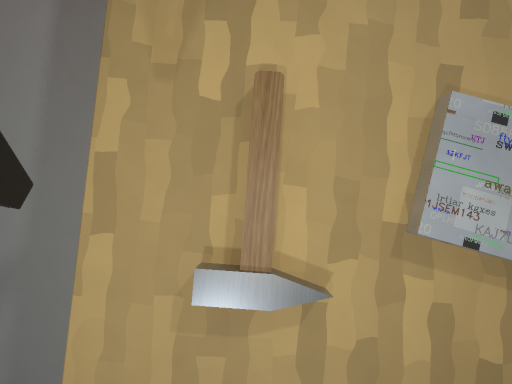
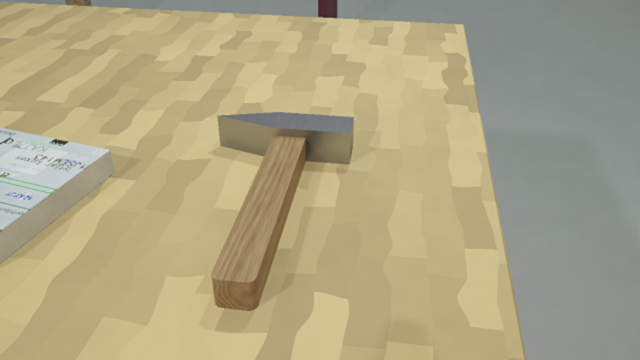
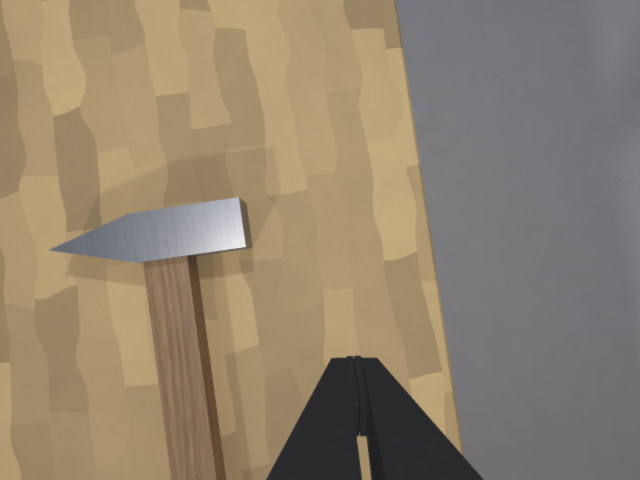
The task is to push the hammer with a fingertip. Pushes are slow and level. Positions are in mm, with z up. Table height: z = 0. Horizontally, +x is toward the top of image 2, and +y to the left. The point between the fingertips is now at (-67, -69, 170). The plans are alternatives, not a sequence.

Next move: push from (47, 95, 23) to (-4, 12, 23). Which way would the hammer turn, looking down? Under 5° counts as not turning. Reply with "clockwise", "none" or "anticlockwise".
anticlockwise

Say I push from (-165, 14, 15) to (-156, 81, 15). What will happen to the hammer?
It slides, and turns clockwise by about 20° (seen from above).

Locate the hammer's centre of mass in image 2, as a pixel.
(295, 142)
